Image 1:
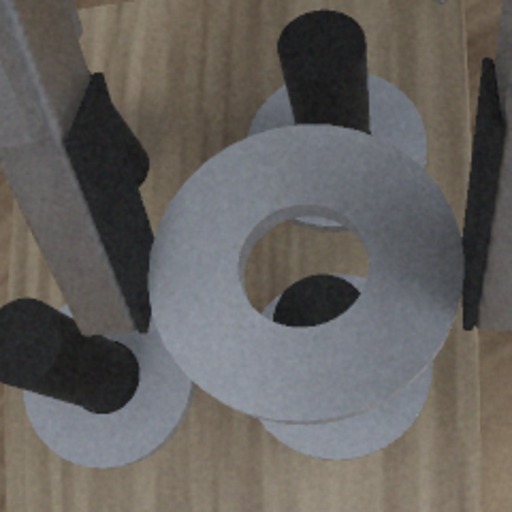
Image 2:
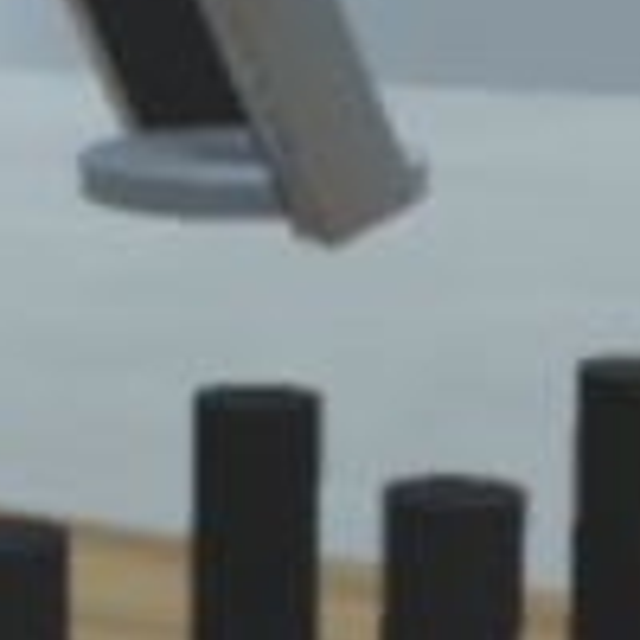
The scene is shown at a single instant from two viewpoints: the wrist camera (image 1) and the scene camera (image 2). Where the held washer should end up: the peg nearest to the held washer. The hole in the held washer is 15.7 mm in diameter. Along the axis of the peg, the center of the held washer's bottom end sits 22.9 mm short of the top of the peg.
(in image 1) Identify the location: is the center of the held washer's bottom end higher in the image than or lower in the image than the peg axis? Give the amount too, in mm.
higher, 0.8 mm
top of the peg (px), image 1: (320, 320)
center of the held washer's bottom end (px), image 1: (306, 274)
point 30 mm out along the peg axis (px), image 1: (300, 264)
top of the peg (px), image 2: (257, 395)
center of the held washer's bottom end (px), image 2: (254, 192)
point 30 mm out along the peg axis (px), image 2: (261, 127)
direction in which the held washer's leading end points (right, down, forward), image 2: [-0.02, 0.97, 0.24]
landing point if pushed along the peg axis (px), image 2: (251, 396)
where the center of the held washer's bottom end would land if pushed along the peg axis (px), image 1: (321, 315)
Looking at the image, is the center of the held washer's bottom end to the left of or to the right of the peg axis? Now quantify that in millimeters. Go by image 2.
left, 0.7 mm
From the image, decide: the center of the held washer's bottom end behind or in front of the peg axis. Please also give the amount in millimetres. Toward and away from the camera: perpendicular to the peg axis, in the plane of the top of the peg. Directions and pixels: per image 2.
in front, 0.3 mm
